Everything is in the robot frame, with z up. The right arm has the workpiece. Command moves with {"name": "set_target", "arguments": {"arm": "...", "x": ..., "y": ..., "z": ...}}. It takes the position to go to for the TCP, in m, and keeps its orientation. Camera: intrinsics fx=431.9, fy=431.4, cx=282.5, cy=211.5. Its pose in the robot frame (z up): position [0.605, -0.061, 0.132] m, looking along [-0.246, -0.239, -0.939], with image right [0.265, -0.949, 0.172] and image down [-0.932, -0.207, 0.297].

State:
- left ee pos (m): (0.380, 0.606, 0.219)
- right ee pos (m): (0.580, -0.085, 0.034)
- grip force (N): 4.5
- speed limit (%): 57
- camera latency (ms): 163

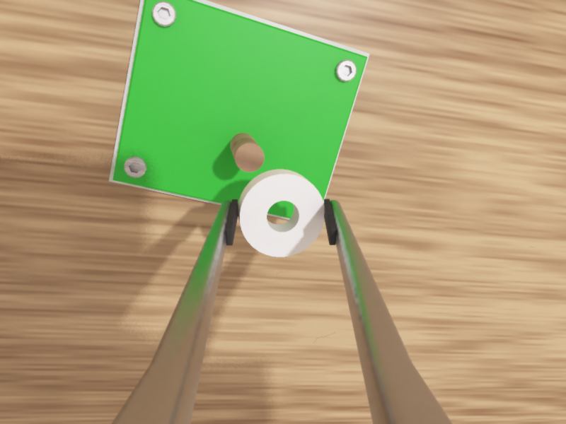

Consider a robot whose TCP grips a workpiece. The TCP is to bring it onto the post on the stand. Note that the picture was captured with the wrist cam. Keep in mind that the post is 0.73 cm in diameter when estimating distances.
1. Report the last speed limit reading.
57%
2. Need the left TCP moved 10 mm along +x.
{"name": "set_target", "arguments": {"arm": "left", "x": 0.390, "y": 0.606, "z": 0.219}}
